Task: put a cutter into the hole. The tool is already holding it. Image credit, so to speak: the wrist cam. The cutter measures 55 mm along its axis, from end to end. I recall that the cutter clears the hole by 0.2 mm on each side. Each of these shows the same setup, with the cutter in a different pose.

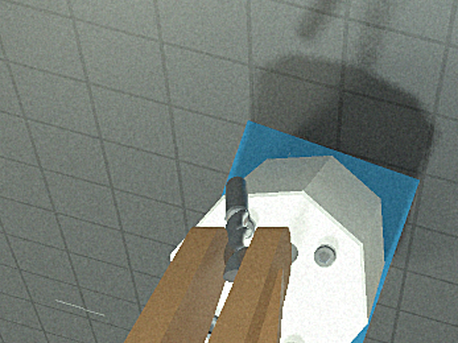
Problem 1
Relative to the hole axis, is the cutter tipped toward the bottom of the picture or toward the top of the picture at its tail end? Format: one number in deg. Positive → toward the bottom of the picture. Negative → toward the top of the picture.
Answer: 0
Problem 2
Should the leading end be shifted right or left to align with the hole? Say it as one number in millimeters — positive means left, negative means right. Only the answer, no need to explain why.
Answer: -9.4
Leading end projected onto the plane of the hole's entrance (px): (241, 182)

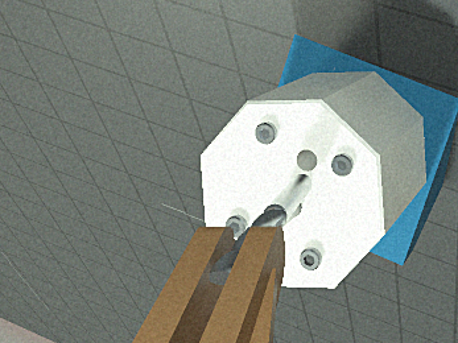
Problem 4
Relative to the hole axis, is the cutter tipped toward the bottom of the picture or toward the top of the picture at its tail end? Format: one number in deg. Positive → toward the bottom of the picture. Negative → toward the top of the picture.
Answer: -4
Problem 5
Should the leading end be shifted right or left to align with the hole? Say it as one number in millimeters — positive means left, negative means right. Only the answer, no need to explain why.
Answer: 0.3
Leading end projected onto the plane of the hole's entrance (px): (308, 179)

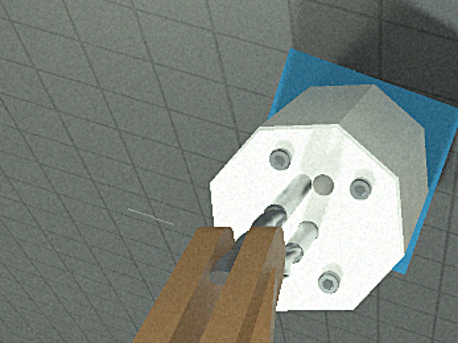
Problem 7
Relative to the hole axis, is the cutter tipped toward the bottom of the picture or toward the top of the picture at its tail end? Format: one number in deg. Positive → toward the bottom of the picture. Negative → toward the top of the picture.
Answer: -7
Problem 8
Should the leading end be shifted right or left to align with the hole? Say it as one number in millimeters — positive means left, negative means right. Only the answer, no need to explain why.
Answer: -3.9
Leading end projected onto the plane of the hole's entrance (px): (304, 181)

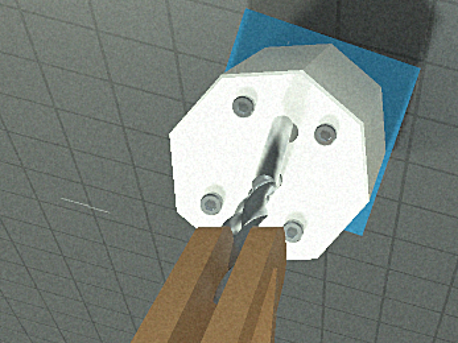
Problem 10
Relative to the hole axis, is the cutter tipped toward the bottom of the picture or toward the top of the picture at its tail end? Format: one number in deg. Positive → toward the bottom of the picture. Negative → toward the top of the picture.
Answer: 12
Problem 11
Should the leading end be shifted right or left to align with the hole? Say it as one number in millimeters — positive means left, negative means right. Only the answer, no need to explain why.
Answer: -0.4
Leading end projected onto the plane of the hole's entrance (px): (285, 121)

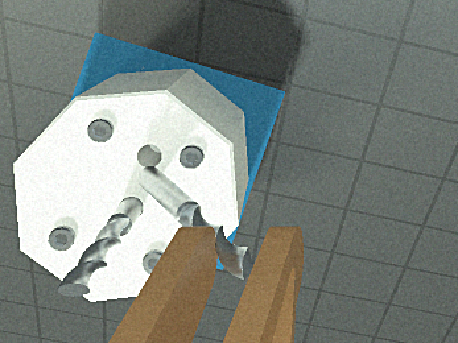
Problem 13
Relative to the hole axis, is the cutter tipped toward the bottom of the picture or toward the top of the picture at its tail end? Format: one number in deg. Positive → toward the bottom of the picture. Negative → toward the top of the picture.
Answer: 3
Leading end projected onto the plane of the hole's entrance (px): (149, 174)

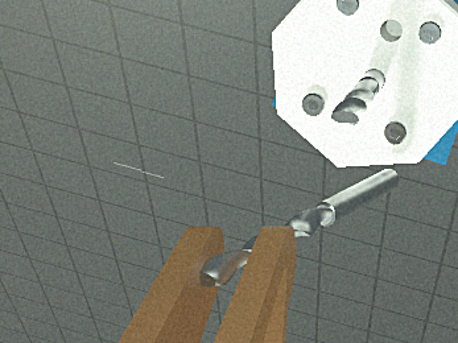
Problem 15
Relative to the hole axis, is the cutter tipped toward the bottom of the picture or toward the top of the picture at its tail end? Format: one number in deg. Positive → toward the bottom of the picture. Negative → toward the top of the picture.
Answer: 1
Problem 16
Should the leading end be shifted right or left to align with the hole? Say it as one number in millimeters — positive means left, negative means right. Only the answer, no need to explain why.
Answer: 0.1
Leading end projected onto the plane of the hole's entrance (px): (392, 173)

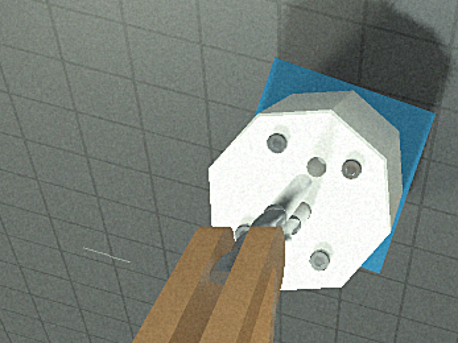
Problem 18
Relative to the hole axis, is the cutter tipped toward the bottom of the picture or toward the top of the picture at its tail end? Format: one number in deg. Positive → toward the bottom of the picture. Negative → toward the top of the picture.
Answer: 0
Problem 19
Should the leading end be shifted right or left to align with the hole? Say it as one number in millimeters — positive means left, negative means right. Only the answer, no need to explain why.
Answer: 0.0
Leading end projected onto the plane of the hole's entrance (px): (316, 167)

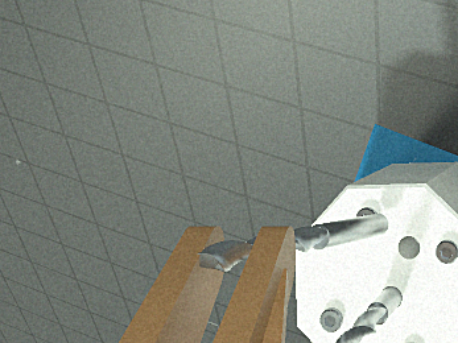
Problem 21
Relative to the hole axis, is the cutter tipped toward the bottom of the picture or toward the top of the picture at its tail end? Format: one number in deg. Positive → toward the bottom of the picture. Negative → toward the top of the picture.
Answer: -5
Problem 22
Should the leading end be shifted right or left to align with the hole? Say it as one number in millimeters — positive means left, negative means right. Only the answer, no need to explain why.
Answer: -5.4
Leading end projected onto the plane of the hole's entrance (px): (383, 221)
